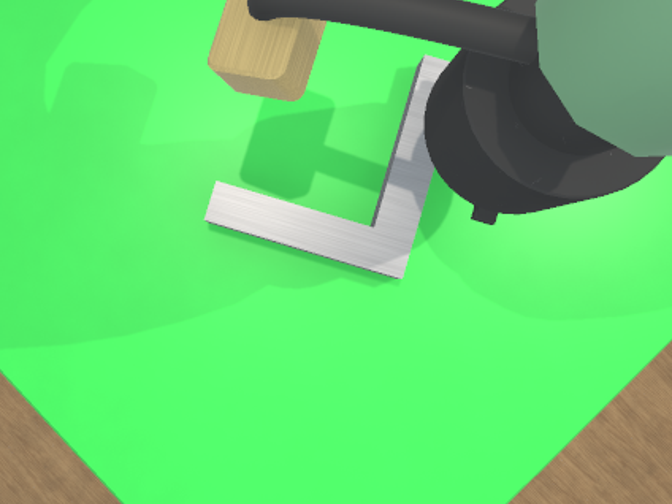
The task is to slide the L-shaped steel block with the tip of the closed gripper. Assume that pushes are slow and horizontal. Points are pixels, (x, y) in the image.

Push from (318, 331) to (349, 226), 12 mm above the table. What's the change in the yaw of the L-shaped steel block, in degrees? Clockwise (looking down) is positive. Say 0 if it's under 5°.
0
